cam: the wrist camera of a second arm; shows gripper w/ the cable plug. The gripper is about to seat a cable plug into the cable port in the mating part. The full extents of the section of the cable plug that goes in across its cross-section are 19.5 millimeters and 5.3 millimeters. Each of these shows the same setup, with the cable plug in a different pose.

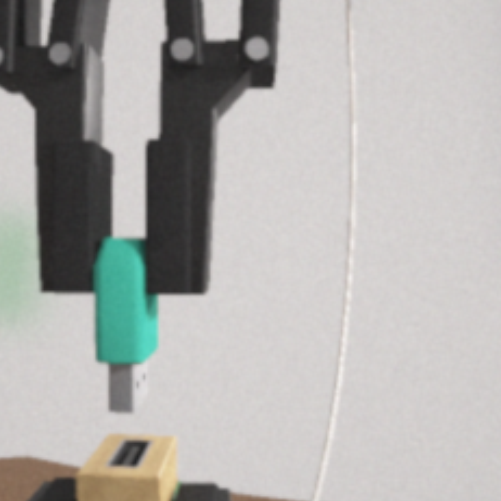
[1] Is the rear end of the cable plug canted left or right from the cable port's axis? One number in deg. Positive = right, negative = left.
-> 0
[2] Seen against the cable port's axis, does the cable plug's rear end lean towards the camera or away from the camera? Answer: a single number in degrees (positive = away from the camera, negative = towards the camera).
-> 0
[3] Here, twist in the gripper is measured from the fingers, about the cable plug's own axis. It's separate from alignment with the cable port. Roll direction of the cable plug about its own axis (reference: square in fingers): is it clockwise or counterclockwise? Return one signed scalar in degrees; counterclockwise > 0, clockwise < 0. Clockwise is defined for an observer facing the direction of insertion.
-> 0
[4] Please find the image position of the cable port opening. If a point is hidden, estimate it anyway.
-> [130, 452]

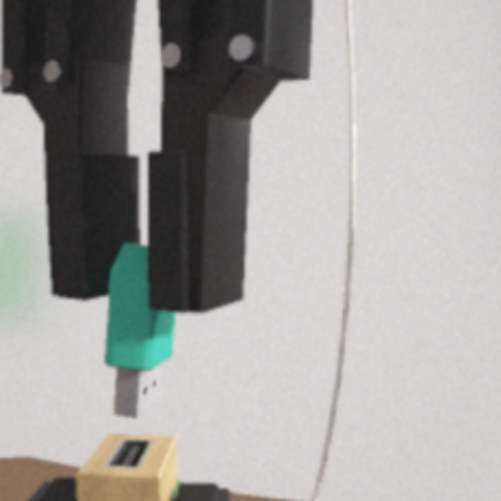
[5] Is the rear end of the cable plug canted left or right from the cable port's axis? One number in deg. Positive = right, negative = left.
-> 5
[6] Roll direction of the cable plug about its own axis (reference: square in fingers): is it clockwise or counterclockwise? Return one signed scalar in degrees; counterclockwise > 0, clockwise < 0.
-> 22
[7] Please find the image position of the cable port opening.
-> [130, 452]

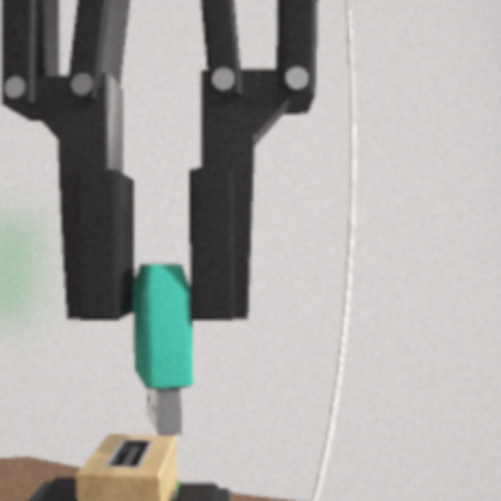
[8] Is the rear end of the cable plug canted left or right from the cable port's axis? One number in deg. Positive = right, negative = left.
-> -1
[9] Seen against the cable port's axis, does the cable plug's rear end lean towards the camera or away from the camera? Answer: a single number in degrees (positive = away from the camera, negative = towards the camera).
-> 0
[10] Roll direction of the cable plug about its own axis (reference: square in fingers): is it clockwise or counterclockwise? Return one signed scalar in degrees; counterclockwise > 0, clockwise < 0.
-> 16
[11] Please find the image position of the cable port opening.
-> [130, 452]

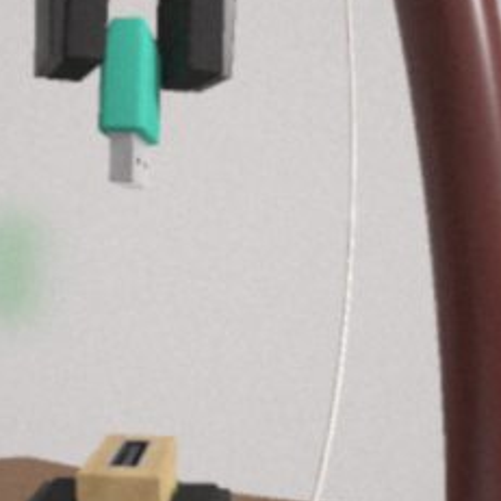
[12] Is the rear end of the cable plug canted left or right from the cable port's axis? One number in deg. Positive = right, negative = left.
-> 0
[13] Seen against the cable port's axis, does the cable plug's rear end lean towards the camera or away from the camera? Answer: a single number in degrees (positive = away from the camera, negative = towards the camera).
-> 0
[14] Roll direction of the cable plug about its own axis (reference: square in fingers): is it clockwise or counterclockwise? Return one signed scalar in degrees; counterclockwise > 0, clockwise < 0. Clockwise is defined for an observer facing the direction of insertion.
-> -29
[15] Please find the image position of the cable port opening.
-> [130, 452]

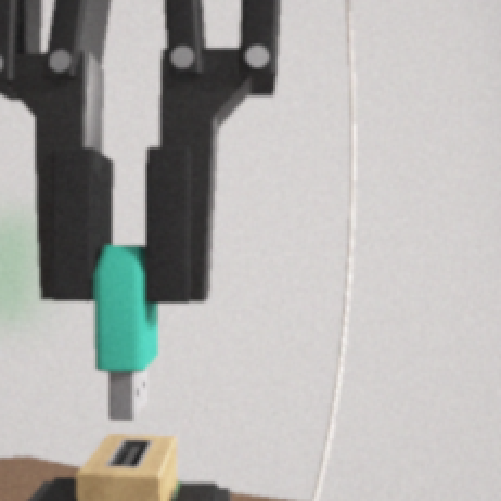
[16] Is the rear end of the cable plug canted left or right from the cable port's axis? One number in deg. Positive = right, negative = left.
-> 0
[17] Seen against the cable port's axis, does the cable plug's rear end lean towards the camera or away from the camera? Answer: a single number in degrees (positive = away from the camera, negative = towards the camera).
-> 0
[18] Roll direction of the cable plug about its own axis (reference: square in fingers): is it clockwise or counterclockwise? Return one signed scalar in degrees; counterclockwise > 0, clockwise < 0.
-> 0
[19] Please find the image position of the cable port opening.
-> [130, 452]

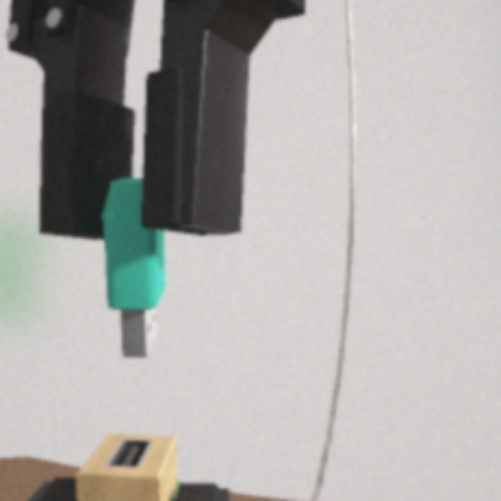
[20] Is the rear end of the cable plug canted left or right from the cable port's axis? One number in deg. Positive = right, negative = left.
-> -2
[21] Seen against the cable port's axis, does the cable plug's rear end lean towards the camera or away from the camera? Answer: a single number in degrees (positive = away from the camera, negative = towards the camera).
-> -8
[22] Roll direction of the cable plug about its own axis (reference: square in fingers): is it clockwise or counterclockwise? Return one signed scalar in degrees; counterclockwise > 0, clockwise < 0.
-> 31
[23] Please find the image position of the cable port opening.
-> [130, 452]

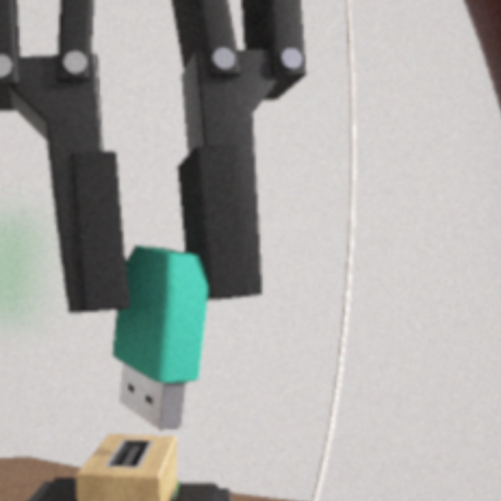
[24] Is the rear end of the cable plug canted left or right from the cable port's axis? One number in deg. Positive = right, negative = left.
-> 6
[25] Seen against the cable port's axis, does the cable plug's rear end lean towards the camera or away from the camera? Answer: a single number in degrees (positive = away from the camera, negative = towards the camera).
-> -4
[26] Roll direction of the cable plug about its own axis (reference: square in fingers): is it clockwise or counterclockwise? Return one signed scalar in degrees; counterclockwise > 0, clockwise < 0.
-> 19
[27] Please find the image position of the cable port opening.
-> [130, 452]

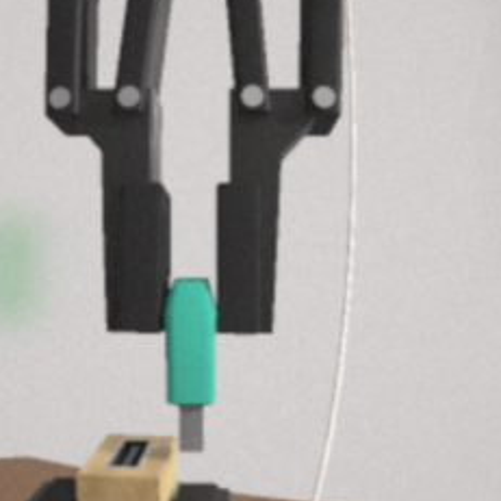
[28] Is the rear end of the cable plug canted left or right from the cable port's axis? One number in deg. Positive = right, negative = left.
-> 0
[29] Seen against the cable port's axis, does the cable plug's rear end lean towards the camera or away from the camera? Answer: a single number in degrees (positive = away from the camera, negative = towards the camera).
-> 0
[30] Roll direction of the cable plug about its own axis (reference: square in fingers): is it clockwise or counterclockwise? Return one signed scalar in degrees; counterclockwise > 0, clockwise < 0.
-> 2
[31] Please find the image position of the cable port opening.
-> [130, 452]
